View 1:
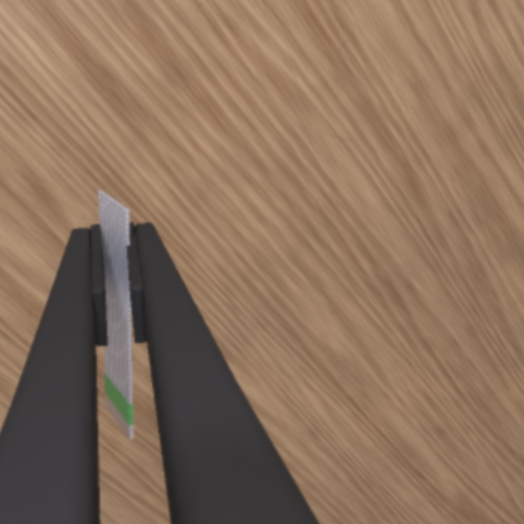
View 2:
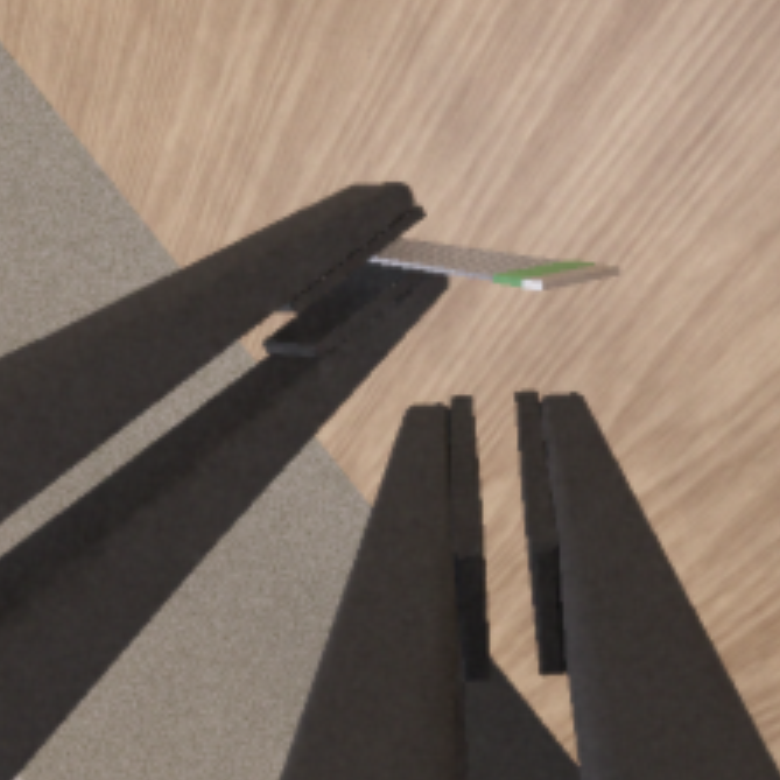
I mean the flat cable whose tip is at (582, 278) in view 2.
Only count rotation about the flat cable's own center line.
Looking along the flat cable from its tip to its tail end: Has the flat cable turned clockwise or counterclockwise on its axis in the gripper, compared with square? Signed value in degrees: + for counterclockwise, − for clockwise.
-23

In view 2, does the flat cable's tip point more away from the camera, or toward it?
Toward

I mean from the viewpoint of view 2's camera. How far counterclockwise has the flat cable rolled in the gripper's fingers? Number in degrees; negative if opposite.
-23
